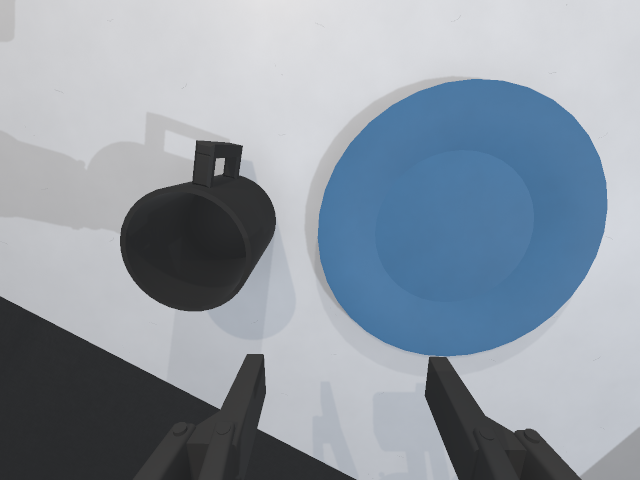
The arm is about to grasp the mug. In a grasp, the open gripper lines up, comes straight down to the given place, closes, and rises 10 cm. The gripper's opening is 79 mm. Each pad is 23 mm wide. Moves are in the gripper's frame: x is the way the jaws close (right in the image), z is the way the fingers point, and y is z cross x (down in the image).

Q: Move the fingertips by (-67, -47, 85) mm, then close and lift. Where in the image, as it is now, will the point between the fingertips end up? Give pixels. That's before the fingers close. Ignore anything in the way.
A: (246, 236)

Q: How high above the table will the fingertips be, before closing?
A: 80 mm

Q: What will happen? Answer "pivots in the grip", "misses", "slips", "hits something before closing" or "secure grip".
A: secure grip

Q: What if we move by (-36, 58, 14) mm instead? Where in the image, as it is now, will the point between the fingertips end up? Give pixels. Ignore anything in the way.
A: (280, 441)

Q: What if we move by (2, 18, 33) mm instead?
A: (345, 362)

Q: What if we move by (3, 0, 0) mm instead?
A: (350, 375)

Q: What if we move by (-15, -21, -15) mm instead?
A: (313, 356)
